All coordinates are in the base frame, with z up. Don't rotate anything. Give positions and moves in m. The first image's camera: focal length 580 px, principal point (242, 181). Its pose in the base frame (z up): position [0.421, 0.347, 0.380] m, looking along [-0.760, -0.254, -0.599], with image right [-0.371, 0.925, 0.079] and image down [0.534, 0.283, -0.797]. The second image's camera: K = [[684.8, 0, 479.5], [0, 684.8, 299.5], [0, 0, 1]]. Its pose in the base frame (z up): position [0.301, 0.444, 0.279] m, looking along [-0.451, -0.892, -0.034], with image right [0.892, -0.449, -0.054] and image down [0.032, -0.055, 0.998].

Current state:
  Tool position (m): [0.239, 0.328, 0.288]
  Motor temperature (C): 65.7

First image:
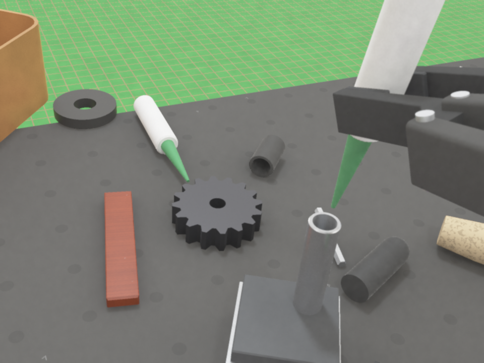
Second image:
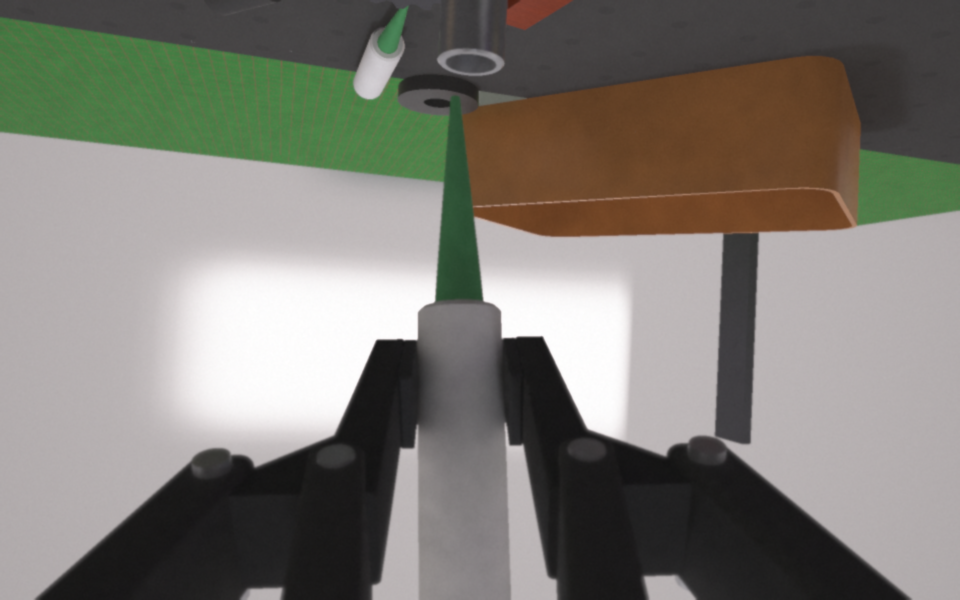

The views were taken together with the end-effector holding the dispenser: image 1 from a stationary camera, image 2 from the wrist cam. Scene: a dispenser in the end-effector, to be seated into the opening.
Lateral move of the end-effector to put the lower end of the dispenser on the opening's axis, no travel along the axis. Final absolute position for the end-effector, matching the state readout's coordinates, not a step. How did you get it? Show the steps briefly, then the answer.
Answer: Now at [0.239, 0.328, 0.288]
Move by [0.002, -0.002, 0.000]
x: 0.239 + 0.002 = 0.241
y: 0.328 - 0.002 = 0.326
z: 0.288 + 0.000 = 0.288
Final answer: [0.241, 0.326, 0.288]

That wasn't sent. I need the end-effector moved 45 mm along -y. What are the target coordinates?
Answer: [0.239, 0.283, 0.288]

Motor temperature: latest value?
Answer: 65.7 C
